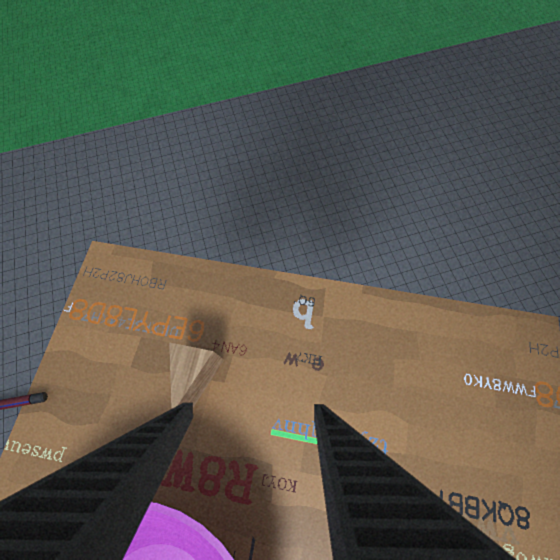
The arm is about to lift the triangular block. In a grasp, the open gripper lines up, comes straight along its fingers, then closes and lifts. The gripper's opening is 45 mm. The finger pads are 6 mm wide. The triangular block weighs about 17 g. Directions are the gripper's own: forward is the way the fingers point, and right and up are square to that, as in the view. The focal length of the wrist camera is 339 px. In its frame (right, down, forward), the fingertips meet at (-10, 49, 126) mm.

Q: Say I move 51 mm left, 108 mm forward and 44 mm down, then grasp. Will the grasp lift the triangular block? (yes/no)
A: yes

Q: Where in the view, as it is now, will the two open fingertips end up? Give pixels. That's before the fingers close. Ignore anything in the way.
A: (164, 399) and (228, 400)

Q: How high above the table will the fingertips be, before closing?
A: 19 mm

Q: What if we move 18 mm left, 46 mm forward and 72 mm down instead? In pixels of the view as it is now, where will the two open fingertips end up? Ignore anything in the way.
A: (186, 501) and (271, 503)

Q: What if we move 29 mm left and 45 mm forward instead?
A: (160, 368) and (248, 369)
